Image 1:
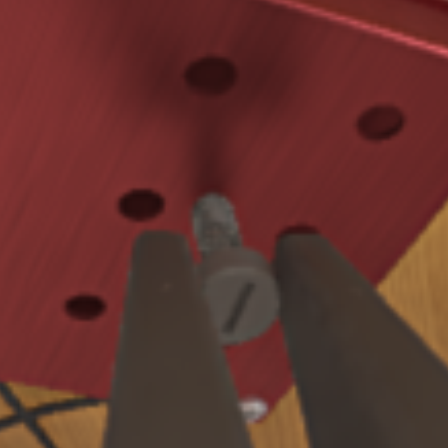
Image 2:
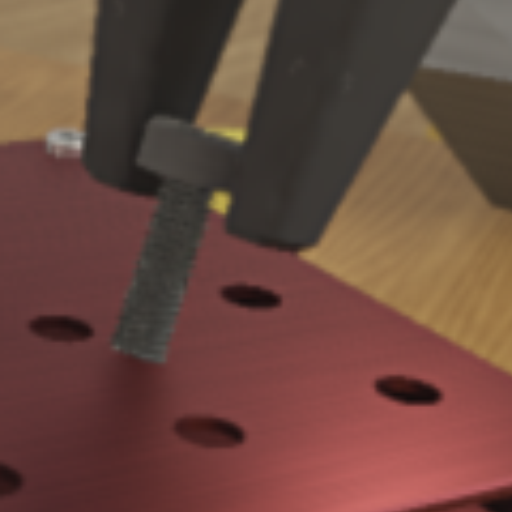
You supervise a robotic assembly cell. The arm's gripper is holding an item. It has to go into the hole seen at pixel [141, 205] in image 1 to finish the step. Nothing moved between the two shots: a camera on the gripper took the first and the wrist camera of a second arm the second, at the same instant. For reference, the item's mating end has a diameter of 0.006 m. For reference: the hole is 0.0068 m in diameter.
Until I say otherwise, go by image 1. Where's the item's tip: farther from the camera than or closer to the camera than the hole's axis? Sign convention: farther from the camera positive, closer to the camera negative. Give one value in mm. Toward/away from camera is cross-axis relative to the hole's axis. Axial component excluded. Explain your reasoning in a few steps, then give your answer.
Image 1: leading end at (210, 212), hole at (141, 205)
Image 2: leading end at (136, 352), hole at (61, 328)
Let g be the gap along the axis, d the offset away from image 1's camera, and s the offset to the right in image 1
s ≈ 9.5 mm
In image 1 it looks 1.7 mm out along the axis: 0.74 g + 0.67 d - 0.03 s = 1.7
In image 2 it looks -1.5 mm out along the axis: 0.92 g - 0.35 d - 0.18 s = -1.5
Solving: g = 1.0 mm, d = 1.9 mm
Final answer: 1.9
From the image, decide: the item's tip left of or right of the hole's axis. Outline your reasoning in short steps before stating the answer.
Leading end at (210, 212), hole at (141, 205)
Gap along the axis ≈ 1.0 mm
Pushed straight in, it lands at (210, 207)
Its miss has a component of 68.7 px right
Scale that way ≈ 7.21 px/mm
Offset = 68.7 / 7.21 = 9.5 mm
Final answer: Right
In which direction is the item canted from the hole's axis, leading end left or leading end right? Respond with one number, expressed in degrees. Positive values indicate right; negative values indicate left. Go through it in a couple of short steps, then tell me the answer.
Leading end at (210, 212)
20 mm back along its center line: (233, 295)
If it were straight, that would be at (224, 330)
The difference has a component of 10.8 px right
At about 7.99 px/mm, that's 10.8 / 7.99 = 1.4 mm
Its tail end leans asin(1.4 / 20) = 4° that way, so its leading end points left
Final answer: -4
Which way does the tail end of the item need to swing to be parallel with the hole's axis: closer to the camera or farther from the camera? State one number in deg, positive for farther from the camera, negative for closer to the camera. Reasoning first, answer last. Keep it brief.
If it were straight, the item would be seen about 49° from end-on
It's seen about 32° from end-on
Its tail end leans 49 - 32 = 17° closer to the camera, so its leading end points farther from the camera
Final answer: 17
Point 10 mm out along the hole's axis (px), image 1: (144, 261)
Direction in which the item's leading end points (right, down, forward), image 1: [0.02, -0.53, 0.85]
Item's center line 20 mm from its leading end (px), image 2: (198, 159)
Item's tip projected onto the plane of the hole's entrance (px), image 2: (135, 361)
